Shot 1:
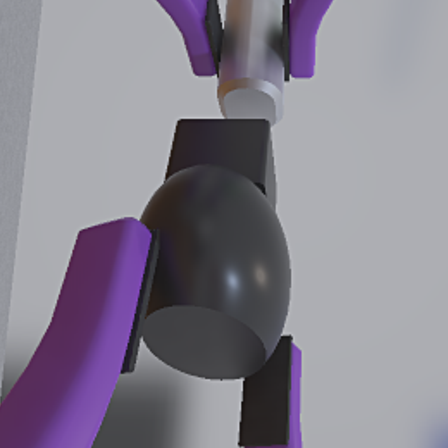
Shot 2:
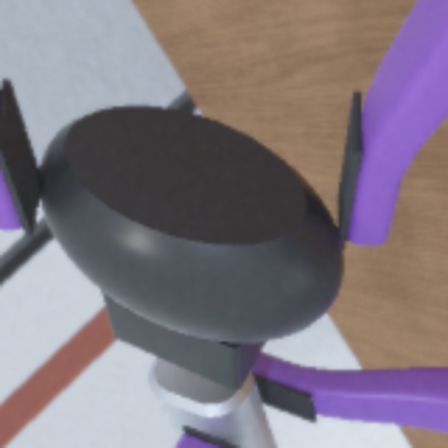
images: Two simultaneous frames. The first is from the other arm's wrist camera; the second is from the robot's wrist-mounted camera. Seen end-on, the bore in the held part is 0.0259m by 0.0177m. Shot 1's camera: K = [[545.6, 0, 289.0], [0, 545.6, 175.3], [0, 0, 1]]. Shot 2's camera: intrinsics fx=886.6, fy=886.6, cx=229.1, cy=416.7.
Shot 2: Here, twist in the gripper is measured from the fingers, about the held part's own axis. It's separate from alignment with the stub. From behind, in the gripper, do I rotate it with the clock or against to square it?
against
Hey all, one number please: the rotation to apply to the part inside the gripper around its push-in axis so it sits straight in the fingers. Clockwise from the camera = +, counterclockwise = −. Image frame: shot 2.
-23°
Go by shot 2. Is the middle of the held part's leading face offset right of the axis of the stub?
Yes
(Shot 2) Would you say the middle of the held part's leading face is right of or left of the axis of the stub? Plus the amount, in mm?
Right, 4.2 mm
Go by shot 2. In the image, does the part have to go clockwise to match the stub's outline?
Yes.
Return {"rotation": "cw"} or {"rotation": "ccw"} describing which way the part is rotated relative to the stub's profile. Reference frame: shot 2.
{"rotation": "ccw"}
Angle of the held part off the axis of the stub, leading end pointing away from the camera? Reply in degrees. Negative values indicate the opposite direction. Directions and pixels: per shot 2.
9
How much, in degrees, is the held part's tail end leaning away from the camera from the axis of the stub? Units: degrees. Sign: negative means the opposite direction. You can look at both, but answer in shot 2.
-9
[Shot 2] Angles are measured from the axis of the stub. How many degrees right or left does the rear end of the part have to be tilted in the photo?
8° left.
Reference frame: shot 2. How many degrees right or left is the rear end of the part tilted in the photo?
8° right.
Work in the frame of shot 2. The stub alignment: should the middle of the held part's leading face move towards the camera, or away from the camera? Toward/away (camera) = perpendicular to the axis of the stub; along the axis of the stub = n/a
Towards
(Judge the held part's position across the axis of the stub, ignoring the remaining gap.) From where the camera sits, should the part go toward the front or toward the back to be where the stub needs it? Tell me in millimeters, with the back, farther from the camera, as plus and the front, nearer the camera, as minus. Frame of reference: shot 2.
-1.1 mm
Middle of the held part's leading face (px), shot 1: (230, 158)
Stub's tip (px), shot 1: (250, 111)
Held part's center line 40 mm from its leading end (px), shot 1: (211, 309)
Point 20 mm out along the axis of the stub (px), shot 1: (245, 179)
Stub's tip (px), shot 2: (197, 373)
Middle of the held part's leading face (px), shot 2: (197, 323)
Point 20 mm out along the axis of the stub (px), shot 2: (175, 321)
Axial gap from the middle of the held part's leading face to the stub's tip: 15.1 mm
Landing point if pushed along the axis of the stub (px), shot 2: (213, 362)
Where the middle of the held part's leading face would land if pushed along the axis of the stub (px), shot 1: (235, 106)
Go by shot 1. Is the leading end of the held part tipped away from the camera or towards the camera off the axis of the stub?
Away
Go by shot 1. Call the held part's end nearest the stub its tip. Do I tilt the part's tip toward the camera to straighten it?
Yes.
